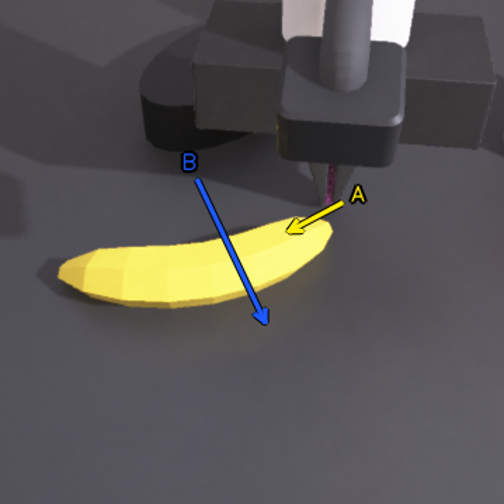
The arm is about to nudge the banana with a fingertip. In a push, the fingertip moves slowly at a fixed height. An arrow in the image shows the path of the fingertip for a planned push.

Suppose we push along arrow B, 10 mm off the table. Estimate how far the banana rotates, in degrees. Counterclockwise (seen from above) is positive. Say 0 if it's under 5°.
-52

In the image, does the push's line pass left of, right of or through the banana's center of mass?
Right of it

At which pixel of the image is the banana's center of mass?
(205, 266)

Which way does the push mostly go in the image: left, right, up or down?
down
